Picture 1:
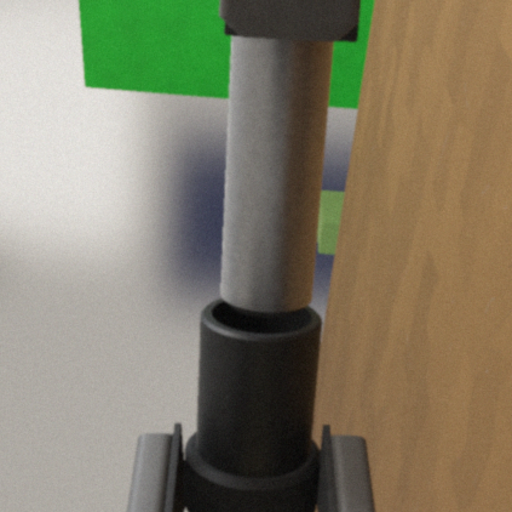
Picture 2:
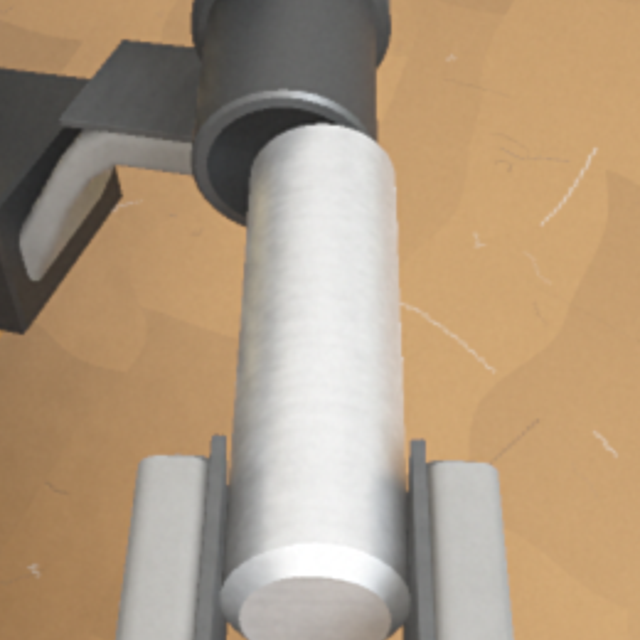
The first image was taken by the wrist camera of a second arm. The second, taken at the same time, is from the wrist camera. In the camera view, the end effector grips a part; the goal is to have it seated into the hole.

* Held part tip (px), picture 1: (265, 304)
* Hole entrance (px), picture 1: (261, 314)
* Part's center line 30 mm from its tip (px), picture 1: (280, 68)
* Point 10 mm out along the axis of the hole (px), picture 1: (266, 239)
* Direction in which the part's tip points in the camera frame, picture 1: [-0.05, 0.94, 0.34]
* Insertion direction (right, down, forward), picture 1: [-0.05, 0.94, 0.34]
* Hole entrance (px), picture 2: (284, 168)
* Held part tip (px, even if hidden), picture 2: (323, 171)
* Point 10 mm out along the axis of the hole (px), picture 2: (280, 249)
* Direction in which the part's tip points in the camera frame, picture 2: [0.02, -0.64, 0.77]
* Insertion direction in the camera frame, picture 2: [0.02, -0.64, 0.77]
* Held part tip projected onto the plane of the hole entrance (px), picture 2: (323, 170)
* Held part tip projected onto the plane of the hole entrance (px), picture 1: (265, 305)

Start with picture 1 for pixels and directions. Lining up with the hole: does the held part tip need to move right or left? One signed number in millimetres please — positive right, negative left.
-0.5

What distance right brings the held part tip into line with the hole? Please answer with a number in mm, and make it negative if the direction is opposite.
-0.5

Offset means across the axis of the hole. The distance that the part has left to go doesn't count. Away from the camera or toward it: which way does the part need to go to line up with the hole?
toward

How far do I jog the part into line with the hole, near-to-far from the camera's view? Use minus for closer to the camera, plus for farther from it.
-3.2 mm
